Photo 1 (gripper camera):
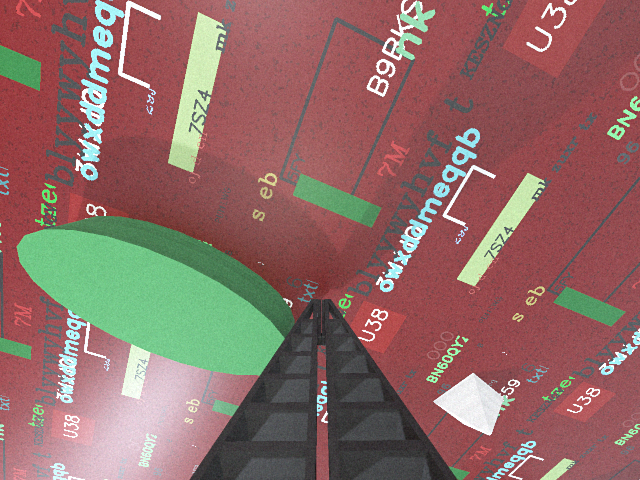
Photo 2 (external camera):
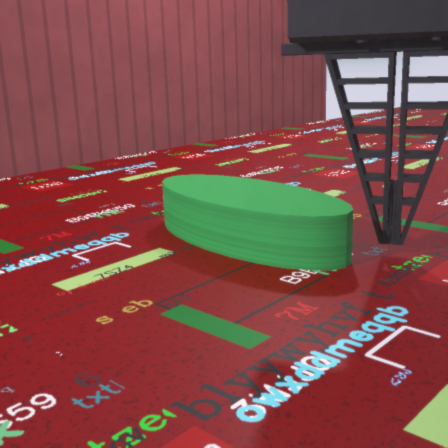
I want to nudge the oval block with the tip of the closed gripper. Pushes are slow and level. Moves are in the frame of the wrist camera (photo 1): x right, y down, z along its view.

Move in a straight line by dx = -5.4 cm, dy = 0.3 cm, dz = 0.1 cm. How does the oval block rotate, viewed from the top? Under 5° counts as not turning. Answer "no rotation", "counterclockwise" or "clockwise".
clockwise
